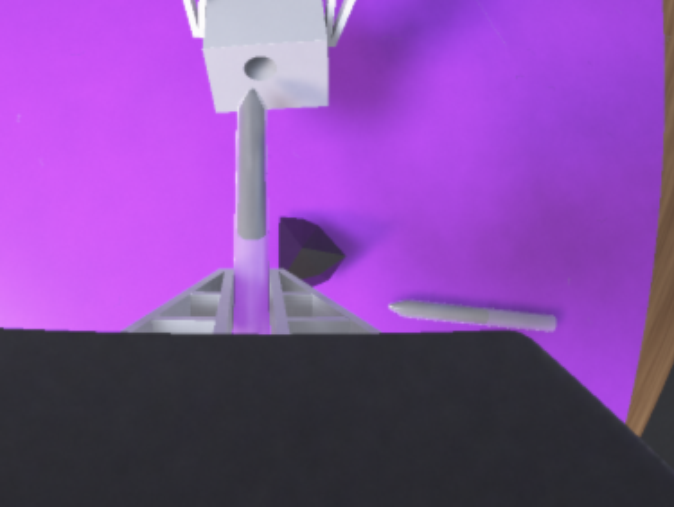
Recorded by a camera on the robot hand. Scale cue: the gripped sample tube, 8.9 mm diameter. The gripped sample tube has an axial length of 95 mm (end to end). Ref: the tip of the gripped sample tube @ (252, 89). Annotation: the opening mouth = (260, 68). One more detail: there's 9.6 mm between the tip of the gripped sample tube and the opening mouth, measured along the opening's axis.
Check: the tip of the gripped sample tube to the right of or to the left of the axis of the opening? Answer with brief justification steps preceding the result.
Tip at (252, 89), opening at (260, 68)
Gap along the axis ≈ 9.6 mm
Pushed straight in, it lands at (252, 68)
Its miss has a component of 8.3 px to the left
Scale that way ≈ 3.11 px/mm
Offset = 8.3 / 3.11 = 2.7 mm
Answer: Left

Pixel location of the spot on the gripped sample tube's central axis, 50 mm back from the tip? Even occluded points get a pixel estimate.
(251, 223)

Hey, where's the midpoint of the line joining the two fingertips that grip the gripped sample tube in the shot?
(251, 287)

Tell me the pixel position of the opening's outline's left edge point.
(243, 68)

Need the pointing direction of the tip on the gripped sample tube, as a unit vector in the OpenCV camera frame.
[0.01, -0.85, 0.53]

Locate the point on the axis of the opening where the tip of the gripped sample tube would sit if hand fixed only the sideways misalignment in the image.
(260, 89)

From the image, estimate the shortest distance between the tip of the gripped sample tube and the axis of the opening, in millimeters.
2.7 mm
